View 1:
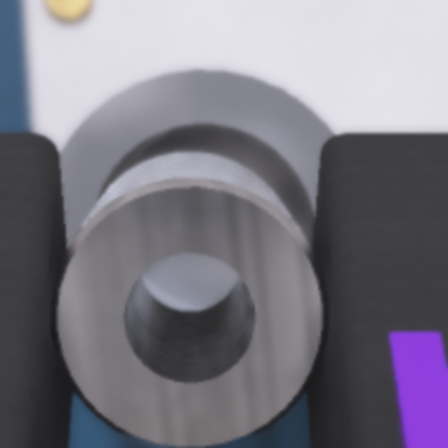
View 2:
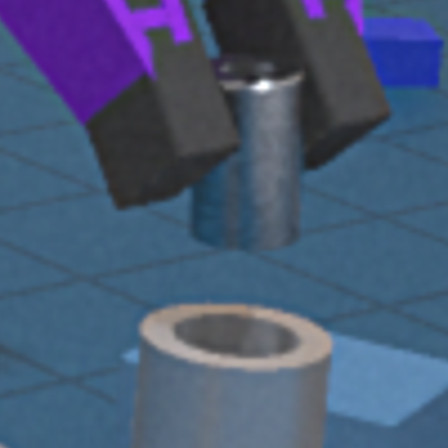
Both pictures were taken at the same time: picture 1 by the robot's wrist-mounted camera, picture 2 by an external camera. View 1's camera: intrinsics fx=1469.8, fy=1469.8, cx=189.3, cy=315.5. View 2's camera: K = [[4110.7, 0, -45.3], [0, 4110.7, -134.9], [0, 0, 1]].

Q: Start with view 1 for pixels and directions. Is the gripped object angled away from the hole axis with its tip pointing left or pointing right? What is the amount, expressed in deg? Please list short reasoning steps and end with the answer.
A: Tip at (189, 260)
20 mm back along its center line: (189, 309)
If it were straight, that would be at (164, 302)
The difference has a component of 25.1 px right
At about 18.25 px/mm, that's 25.1 / 18.25 = 1.4 mm
Its tail end leans asin(1.4 / 20) = 4° that way, so its tip points left
Answer: 4° left

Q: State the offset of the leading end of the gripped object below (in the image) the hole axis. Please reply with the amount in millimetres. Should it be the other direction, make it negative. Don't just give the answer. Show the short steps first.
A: Tip at (189, 260), hole at (202, 237)
Gap along the axis ≈ 14.4 mm
Pushed straight in, it lands at (202, 239)
Its miss has a component of 1.9 px down in the image
Scale that way ≈ 12.82 px/mm
Offset = 1.9 / 12.82 = 0.1 mm
Answer: 0.1

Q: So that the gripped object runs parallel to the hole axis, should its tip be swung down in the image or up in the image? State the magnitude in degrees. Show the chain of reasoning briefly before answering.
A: Tip at (189, 260)
20 mm back along its center line: (189, 309)
If it were straight, that would be at (164, 302)
The difference has a component of 6.7 px down in the image
At about 18.11 px/mm, that's 6.7 / 18.11 = 0.4 mm
Its tail end leans asin(0.4 / 20) = 1° that way, so its tip points up in the image
Answer: 1° down

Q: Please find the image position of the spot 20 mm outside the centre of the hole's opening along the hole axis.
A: (184, 268)

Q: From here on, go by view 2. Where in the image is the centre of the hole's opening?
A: (236, 335)

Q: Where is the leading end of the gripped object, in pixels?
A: (245, 233)

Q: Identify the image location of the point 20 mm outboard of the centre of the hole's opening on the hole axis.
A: (249, 194)

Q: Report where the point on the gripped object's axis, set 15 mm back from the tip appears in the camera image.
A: (247, 126)

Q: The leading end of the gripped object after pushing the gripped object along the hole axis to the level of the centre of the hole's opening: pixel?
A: (236, 335)
